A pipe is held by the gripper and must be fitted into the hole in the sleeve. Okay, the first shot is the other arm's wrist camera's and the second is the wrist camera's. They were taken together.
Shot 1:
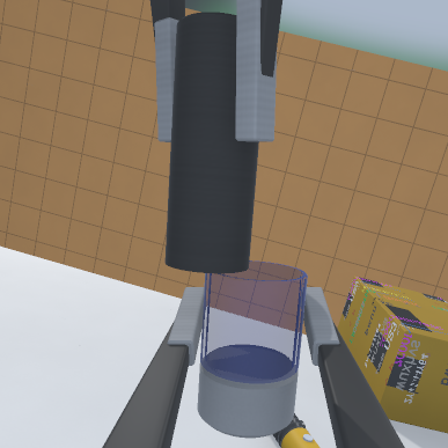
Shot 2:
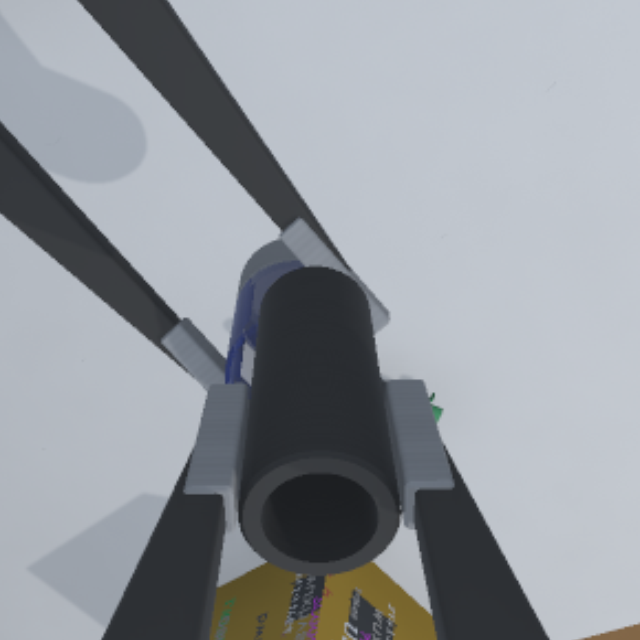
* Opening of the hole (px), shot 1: (256, 269)
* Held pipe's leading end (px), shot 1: (207, 264)
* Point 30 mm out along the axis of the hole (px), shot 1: (265, 161)
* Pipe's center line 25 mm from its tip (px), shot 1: (213, 167)
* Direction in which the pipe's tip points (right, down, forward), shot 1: [-0.08, 0.98, 0.16]
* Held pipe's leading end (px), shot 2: (314, 317)
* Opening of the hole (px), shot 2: (294, 377)
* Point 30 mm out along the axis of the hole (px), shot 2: (292, 468)
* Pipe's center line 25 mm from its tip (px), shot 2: (316, 386)
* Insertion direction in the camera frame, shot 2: [0.00, -0.47, 0.88]
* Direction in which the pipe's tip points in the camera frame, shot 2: [0.00, -0.48, 0.88]
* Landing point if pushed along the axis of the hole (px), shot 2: (314, 312)
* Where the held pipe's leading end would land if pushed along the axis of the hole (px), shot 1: (206, 272)
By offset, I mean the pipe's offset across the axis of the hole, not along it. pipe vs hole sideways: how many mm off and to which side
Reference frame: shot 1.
13.5 mm, left
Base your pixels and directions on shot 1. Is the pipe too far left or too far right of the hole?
left
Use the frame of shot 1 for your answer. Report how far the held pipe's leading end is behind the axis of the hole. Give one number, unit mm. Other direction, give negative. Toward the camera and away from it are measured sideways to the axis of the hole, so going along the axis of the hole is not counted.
-8.1
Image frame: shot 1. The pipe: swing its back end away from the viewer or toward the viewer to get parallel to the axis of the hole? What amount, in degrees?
0 degrees
